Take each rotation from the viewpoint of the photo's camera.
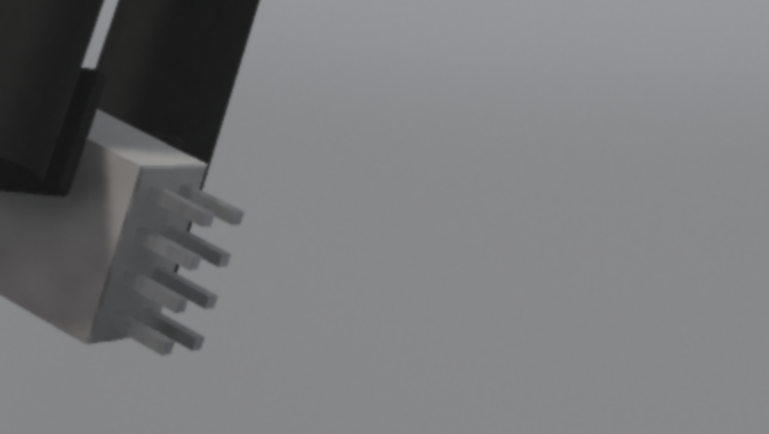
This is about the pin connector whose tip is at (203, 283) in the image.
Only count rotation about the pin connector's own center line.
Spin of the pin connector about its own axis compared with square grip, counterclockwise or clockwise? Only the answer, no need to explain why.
counterclockwise
